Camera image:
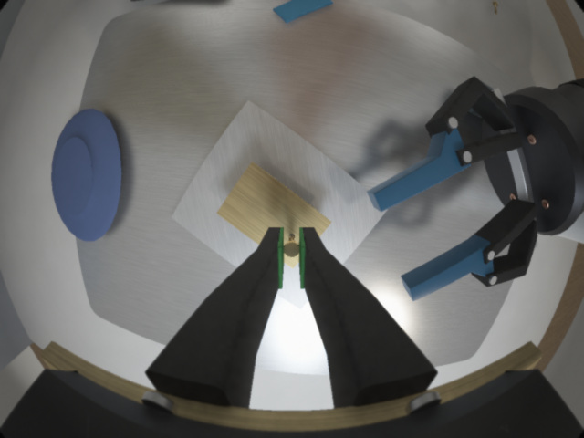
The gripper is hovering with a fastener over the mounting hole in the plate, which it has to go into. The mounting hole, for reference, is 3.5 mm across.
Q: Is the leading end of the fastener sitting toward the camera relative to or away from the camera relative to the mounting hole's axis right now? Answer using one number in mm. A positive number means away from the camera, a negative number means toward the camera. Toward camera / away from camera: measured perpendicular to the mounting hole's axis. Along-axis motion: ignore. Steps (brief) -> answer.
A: Tip at (291, 237), mounting hole at (291, 236)
Gap along the axis ≈ 1.5 mm
Pushed straight in, it lands at (291, 237)
Its miss has a component of 0.3 px away from the camera
Scale that way ≈ 1.75 px/mm
Offset = 0.3 / 1.75 = 0.2 mm
So: +0.2
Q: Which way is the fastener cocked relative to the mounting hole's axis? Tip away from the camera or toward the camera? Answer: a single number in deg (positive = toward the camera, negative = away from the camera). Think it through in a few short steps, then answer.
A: If it were straight, the fastener would be seen about 17° from end-on
It's seen about 13° from end-on
Its tail end leans 17 - 13 = 4° toward the camera, so its tip points away from the camera
So: -4
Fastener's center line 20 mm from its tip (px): (291, 247)
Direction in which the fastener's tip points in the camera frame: [0.00, -0.15, 0.99]
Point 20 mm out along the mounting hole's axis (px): (291, 249)
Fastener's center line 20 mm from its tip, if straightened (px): (291, 250)
